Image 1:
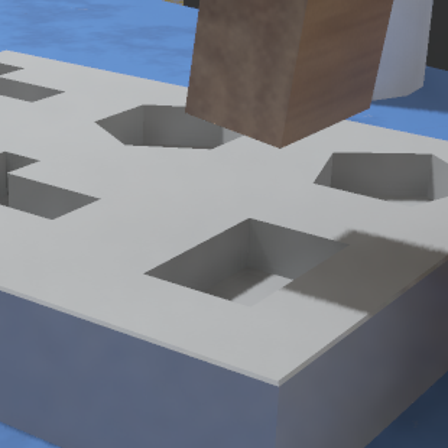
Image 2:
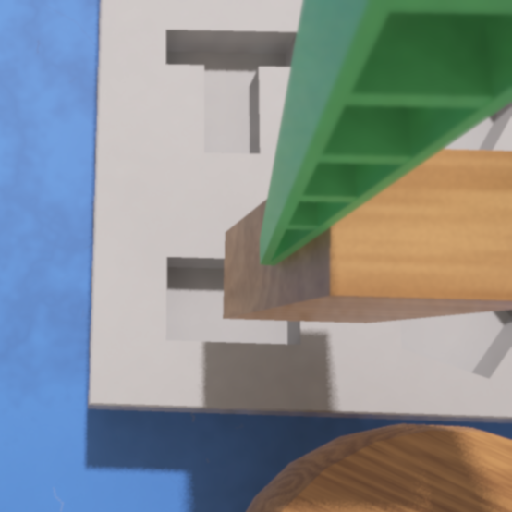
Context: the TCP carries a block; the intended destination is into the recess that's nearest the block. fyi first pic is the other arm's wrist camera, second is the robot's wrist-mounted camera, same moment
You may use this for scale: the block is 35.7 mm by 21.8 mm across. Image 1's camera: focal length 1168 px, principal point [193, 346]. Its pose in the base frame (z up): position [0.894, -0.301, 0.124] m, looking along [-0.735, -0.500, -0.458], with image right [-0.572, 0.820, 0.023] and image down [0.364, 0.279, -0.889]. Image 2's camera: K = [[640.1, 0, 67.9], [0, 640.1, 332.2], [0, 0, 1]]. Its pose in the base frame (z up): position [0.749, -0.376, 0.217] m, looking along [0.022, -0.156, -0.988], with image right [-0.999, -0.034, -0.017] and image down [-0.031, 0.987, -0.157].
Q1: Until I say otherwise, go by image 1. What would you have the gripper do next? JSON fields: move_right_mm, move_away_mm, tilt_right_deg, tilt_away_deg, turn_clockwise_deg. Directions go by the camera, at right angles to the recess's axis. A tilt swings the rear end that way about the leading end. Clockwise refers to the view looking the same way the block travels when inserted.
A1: {"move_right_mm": -4.6, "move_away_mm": -7.4, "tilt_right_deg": -7, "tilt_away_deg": 3, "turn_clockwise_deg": 0}
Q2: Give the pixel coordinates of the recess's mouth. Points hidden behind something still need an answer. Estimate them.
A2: [249, 258]
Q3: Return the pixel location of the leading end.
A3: [280, 110]
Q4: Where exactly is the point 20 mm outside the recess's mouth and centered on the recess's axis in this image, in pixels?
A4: [254, 165]
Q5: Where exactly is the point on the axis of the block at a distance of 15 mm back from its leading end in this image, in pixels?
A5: [293, 36]
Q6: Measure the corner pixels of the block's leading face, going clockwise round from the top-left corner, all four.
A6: [184, 113], [280, 77], [369, 108], [280, 149]
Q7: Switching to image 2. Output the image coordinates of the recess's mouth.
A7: [232, 300]
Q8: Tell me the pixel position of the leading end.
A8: [295, 277]
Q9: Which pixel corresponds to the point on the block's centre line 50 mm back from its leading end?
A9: [393, 244]
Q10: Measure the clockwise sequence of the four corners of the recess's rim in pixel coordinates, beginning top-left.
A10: [166, 256], [298, 260], [300, 344], [166, 340]
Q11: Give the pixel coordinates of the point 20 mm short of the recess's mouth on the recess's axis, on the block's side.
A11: [250, 284]
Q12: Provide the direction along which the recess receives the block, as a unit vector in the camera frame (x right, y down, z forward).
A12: [0.02, 0.16, 0.99]
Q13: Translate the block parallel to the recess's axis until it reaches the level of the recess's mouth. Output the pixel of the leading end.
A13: [262, 301]
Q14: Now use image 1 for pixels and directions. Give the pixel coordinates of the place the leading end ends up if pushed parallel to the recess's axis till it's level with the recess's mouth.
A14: [272, 246]
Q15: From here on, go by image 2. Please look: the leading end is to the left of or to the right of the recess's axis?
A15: right
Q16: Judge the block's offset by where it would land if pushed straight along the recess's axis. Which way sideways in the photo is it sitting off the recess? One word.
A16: right
